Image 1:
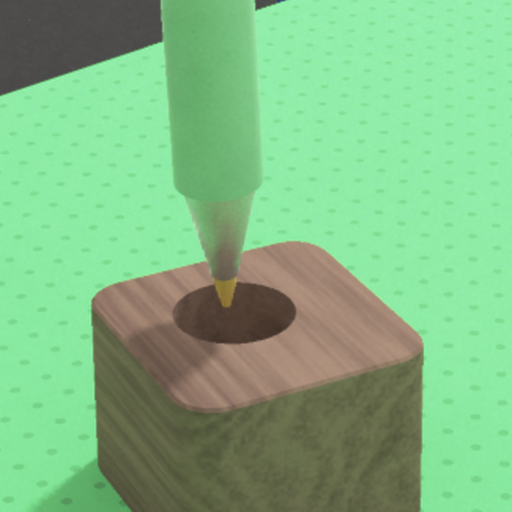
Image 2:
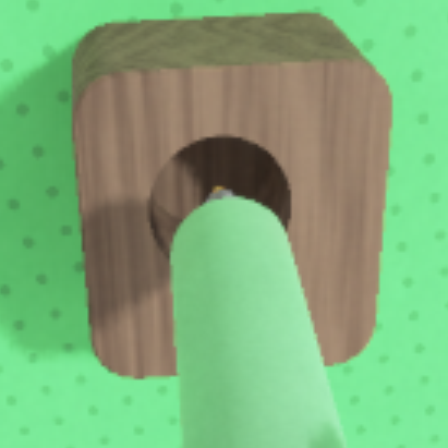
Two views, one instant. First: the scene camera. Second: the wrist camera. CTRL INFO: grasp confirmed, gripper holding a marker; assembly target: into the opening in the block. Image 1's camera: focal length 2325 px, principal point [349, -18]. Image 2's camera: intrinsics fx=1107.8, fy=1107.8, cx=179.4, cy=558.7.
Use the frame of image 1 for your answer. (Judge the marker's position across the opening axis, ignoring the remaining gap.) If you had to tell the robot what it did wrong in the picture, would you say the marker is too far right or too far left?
I'd say it's too far left.
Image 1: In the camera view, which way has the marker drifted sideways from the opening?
To the left
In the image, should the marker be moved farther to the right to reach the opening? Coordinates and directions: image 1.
Yes
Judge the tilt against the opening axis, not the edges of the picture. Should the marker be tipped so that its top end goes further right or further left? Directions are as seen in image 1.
right
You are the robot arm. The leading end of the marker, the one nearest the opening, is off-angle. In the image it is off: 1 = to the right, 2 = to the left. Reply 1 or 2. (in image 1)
1
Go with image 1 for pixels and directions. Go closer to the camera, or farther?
Closer.
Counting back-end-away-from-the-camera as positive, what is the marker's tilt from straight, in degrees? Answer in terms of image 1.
-2 degrees
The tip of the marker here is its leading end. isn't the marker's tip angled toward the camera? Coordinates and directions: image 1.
no
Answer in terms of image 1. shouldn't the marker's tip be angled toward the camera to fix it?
yes
